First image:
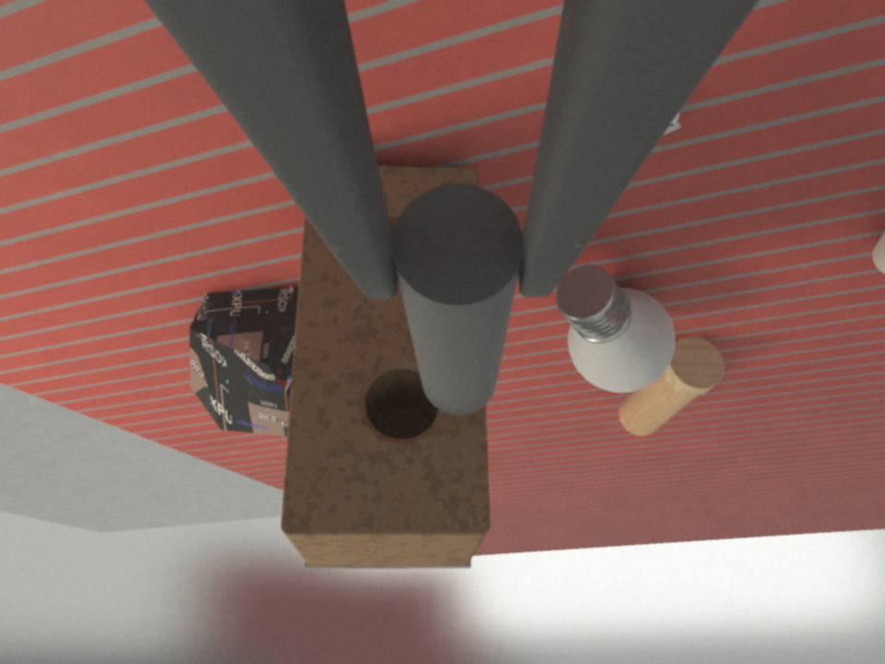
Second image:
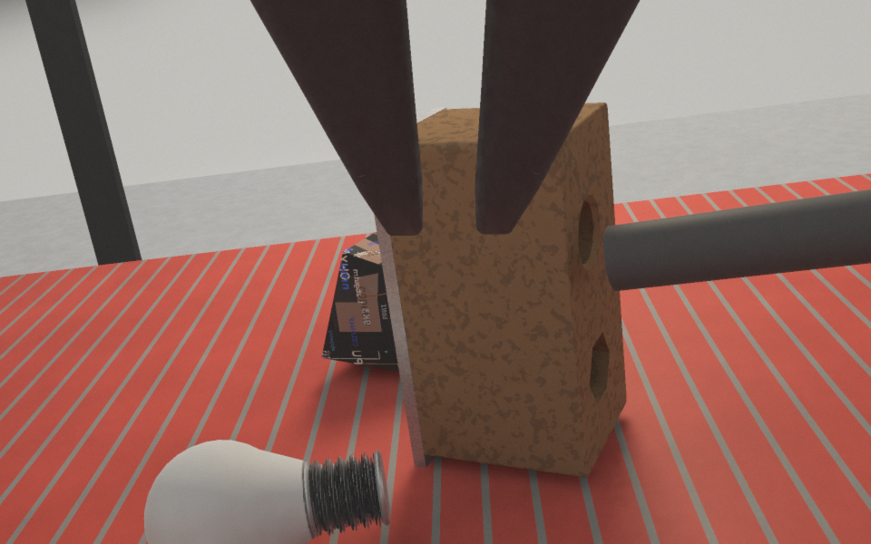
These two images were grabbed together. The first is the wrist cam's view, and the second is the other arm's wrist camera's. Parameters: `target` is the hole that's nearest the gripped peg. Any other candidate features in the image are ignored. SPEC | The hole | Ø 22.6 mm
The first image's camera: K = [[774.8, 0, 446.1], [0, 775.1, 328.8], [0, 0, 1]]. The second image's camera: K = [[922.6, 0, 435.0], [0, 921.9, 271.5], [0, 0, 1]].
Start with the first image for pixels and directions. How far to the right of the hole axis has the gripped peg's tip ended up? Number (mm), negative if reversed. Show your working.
Tip at [459, 377], hole at [402, 401]
Gap along the axis ≈ 12.4 mm
Pushed straight in, it lands at [456, 392]
Its miss has a component of 53.0 px to the right
Scale that way ≈ 3.29 px/mm
Offset = 53.0 / 3.29 = 16.1 mm
So: 16.1
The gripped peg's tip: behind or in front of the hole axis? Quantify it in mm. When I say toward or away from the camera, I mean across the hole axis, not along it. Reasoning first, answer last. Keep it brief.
The first image: tip at [459, 377], hole at [402, 401]
The second image: tip at [612, 258], hole at [589, 232]
Let g be the gap along the axis, d the offset away from the first image's camera, and s the offset to the right in the first image
s ≈ 16.1 mm
In the first image it looks 7.0 mm out along the axis: 0.33 g + 0.94 d - 0.1 s = 7.0
In the second image it looks 7.8 mm out along the axis: 0.96 g + 0.07 d - 0.28 s = 7.8
Solving: g = 12.5 mm, d = 4.8 mm
So: Behind, 4.8 mm
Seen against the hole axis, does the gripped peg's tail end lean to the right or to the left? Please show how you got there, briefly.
Tip at [459, 377]
50 mm back along its center line: [458, 328]
If it were straight, that would be at [474, 300]
The difference has a component of 13.4 px to the left
At about 4.34 px/mm, that's 13.4 / 4.34 = 3.1 mm
Its tail end leans asin(3.1 / 50) = 4° that way, so its tip points to the right
So: Left
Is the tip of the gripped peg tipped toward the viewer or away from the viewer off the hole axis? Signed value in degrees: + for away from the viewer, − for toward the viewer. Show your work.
If it were straight, the gripped peg would be seen about 21° from end-on
It's seen about 13° from end-on
Its tail end leans 21 - 13 = 8° toward the viewer, so its tip points away from the viewer
So: 8
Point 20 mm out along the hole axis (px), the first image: [402, 377]
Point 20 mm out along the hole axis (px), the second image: [646, 233]
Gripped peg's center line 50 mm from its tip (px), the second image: [770, 238]
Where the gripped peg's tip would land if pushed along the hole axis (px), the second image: [576, 257]
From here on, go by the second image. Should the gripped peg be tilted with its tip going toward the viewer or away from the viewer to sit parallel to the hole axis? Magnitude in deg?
Away, 1°
